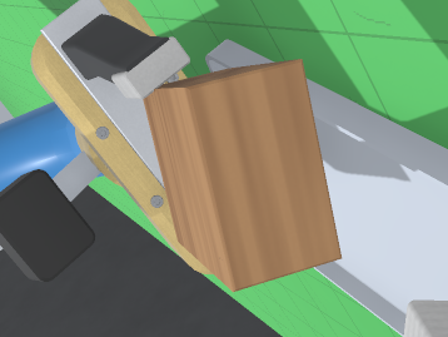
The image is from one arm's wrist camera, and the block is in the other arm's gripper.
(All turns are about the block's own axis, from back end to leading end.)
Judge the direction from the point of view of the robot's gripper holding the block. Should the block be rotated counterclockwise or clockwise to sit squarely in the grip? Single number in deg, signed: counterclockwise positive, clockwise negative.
-24
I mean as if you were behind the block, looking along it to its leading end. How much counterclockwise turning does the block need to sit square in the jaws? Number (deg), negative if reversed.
-24
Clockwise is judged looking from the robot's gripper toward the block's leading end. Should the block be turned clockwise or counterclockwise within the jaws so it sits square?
clockwise
